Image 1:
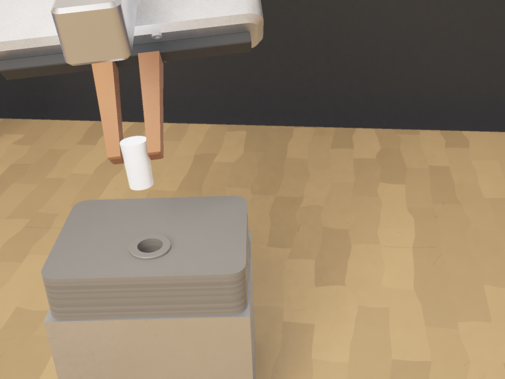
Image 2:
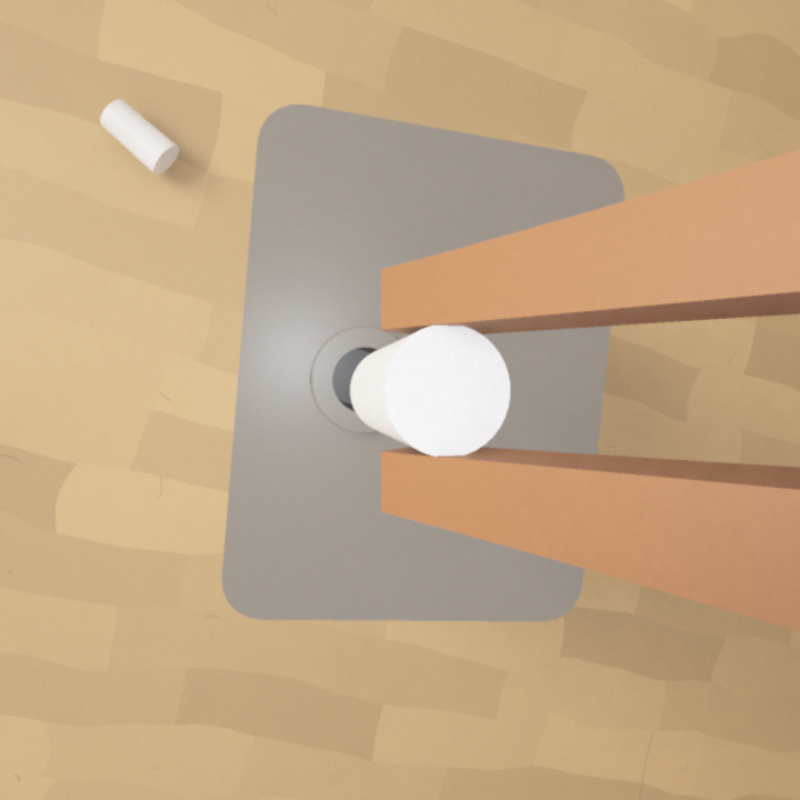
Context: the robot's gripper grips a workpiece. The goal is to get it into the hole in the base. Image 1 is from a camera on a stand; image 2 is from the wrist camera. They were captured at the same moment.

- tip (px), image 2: (392, 390)
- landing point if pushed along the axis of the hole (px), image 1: (149, 245)

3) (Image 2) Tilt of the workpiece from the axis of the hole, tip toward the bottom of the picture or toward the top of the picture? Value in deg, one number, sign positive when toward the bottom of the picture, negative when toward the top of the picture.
3

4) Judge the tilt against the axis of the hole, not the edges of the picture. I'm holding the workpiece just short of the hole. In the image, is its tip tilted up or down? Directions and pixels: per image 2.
Down
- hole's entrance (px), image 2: (365, 380)
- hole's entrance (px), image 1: (150, 245)
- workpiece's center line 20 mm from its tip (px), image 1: (134, 147)

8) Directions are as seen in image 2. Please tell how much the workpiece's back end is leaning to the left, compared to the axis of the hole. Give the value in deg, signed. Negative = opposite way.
-5

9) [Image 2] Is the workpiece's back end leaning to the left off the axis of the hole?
no
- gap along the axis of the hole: 36 mm
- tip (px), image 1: (141, 185)
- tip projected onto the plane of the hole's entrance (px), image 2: (363, 380)
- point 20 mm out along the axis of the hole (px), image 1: (145, 212)
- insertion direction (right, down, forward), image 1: [0.04, 0.88, 0.48]
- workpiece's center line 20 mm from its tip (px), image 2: (438, 390)

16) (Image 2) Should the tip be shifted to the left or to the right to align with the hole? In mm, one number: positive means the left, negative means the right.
0
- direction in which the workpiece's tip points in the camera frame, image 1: [0.10, 0.90, 0.41]
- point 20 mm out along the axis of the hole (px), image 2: (379, 385)

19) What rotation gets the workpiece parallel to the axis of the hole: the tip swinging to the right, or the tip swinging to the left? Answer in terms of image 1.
left

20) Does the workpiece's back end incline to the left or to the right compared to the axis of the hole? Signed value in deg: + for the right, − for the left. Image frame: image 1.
-3
